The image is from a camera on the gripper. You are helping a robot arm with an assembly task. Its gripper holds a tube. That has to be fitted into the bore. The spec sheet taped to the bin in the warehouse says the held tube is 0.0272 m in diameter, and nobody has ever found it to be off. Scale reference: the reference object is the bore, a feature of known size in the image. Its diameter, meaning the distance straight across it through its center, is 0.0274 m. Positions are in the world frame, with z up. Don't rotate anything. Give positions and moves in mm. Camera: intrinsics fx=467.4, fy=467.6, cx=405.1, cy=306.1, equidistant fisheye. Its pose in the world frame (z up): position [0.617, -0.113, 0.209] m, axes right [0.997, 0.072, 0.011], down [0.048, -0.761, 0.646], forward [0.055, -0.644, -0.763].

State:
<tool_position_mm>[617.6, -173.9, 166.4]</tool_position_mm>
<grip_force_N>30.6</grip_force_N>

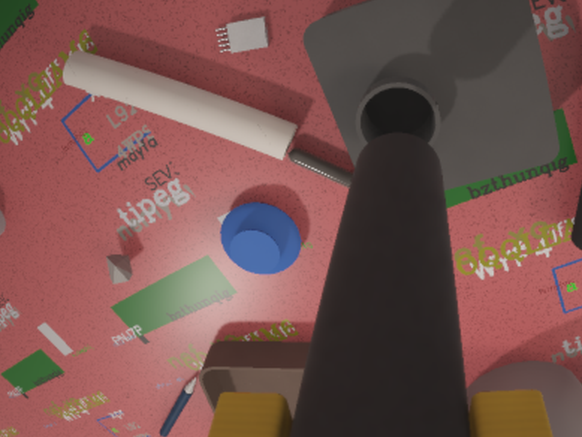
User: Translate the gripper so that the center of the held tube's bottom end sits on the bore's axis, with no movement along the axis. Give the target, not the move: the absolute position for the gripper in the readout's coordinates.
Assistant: [617.0, -166.9, 166.4]
